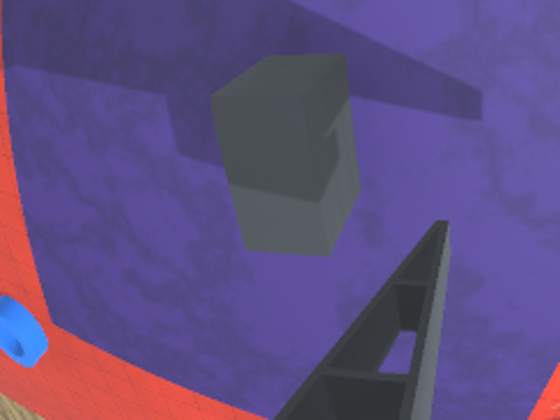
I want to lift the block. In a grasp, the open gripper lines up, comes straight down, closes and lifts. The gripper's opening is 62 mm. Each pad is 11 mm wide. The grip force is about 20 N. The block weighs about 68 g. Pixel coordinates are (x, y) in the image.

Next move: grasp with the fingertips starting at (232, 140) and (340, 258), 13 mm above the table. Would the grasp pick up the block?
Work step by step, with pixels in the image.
Way in: clear.
The fingers overlap it by 31 mm from their tips.
They meet a corner or a slope.
That's too steep for friction to hold.
Answer: No
